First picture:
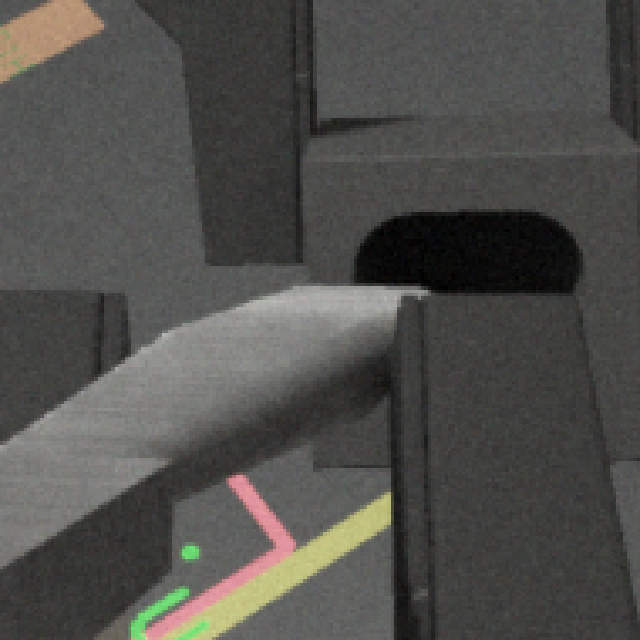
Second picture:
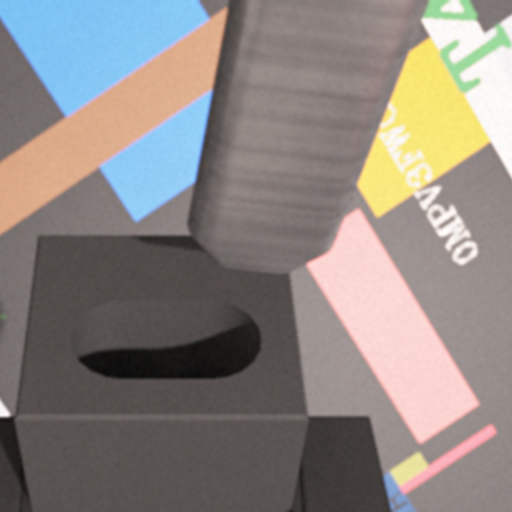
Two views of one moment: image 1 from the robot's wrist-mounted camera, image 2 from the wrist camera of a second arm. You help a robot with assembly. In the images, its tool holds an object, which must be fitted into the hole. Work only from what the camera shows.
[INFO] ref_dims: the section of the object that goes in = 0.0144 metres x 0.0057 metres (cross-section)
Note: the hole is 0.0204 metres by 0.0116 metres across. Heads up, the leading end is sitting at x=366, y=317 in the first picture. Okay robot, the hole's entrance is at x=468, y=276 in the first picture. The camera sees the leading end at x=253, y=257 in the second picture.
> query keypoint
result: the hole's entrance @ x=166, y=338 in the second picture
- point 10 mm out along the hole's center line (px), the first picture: x=471, y=297
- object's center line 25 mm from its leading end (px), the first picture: x=318, y=344
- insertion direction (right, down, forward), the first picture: [0.04, -0.12, 0.99]
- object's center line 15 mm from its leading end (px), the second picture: x=286, y=144
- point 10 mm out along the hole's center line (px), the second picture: x=166, y=269
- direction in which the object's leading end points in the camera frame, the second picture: [-0.11, 0.54, 0.83]
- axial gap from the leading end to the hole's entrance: 1.02 cm
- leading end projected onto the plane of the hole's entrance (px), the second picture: x=246, y=328
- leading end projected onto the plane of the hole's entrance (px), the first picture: x=369, y=295
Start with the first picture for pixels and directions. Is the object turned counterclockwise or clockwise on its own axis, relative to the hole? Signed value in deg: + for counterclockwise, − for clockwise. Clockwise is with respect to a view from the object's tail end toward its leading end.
-2.3
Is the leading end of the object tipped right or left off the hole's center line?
right
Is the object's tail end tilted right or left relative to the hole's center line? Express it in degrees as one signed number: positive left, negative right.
+6.4
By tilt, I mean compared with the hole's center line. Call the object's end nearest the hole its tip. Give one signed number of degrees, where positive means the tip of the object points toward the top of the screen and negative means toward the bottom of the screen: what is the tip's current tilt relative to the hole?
-6.7
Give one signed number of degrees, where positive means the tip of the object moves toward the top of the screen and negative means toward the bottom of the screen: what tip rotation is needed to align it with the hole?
6.7
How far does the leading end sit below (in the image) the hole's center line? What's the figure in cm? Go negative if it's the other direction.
+0.17
